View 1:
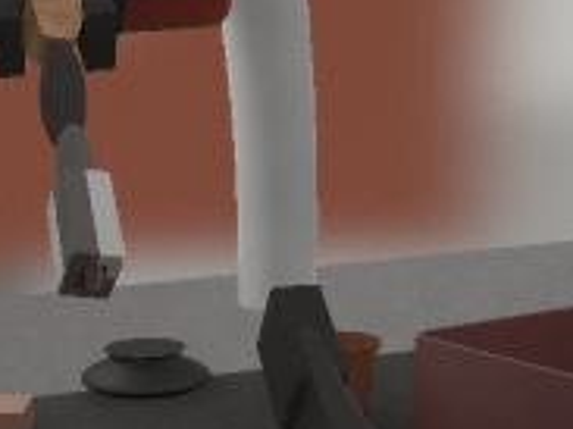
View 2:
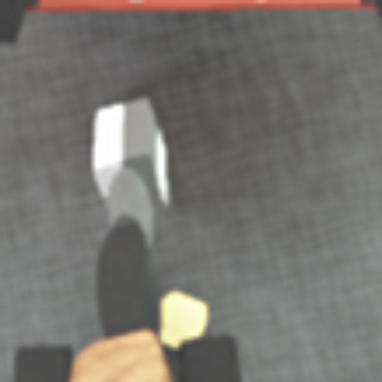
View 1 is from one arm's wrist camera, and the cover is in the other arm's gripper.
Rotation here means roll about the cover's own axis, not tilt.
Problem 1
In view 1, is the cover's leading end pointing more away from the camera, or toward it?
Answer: Toward

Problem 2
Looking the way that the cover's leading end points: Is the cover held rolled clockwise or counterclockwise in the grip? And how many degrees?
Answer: Counterclockwise, 14 degrees
